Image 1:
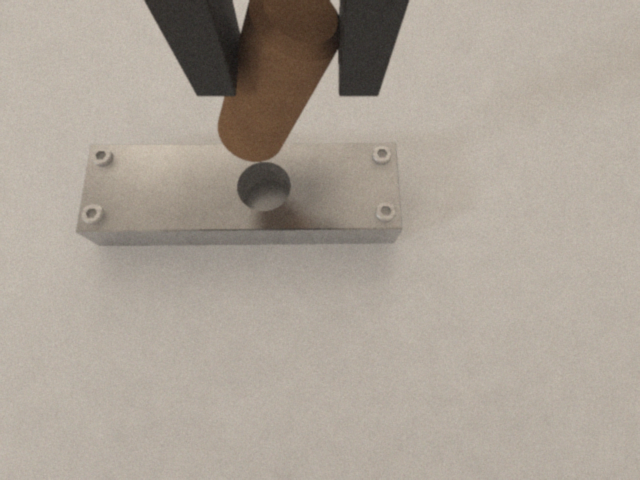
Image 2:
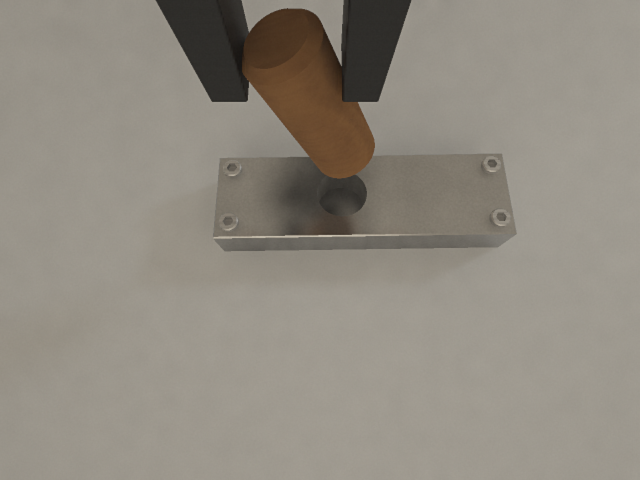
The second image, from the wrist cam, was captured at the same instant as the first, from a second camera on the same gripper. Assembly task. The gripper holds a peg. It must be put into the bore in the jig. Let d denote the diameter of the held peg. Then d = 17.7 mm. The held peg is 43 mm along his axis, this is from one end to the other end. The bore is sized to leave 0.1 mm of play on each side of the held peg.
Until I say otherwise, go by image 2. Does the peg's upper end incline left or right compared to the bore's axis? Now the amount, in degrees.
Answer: 20° left
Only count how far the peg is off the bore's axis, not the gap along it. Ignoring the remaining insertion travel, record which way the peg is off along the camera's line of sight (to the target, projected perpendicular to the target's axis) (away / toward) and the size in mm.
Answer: Toward, 1.2 mm
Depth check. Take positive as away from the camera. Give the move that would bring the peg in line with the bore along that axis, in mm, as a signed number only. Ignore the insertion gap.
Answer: +1.2
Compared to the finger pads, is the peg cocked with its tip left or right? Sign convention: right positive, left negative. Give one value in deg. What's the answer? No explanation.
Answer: 21
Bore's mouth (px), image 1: x=263, y=186
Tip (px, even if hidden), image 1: x=250, y=135
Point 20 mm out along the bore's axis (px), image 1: x=255, y=156
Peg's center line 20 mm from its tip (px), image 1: x=268, y=90
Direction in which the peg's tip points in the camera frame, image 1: [-0.35, 0.28, 0.89]
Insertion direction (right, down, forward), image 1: [-0.01, 0.30, 0.95]
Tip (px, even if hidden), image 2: x=346, y=153
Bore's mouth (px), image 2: x=341, y=193
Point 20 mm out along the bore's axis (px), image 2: x=344, y=165
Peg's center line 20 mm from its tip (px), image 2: x=320, y=112
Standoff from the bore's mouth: 29.4 mm
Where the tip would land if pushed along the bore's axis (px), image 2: x=342, y=196
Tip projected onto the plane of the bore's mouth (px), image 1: x=263, y=182
